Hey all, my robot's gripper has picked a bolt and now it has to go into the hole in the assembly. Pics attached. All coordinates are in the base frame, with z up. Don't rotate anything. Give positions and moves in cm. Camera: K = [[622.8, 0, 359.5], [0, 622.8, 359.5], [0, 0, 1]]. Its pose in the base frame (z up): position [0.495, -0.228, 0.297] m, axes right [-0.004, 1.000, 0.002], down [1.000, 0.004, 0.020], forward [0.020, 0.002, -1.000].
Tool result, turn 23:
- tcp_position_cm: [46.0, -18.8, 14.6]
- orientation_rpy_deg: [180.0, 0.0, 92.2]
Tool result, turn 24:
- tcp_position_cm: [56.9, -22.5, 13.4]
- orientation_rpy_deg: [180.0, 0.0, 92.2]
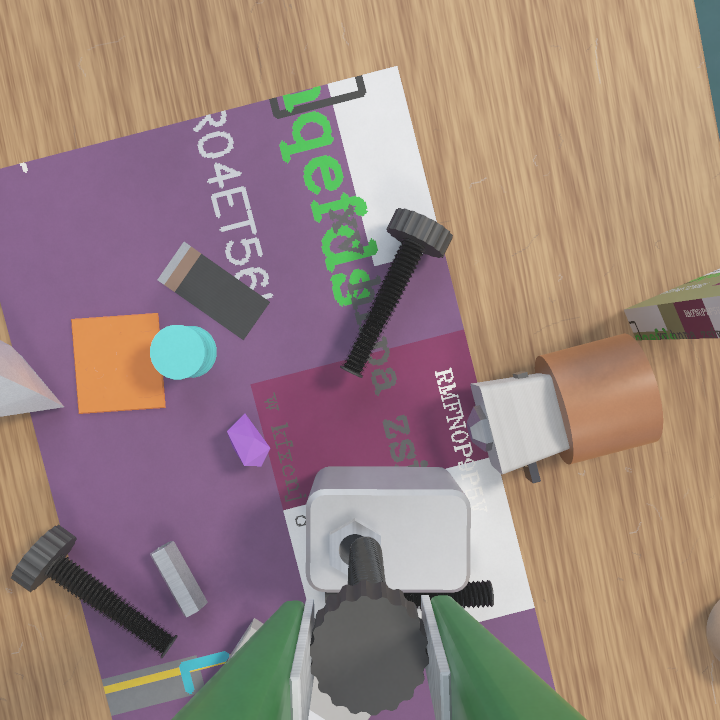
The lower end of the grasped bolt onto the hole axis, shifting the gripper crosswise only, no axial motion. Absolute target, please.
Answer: [57.5, -22.9, 13.4]

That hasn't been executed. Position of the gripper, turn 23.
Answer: [46.0, -18.8, 14.6]

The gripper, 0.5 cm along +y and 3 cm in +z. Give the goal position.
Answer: [56.9, -22.0, 16.4]
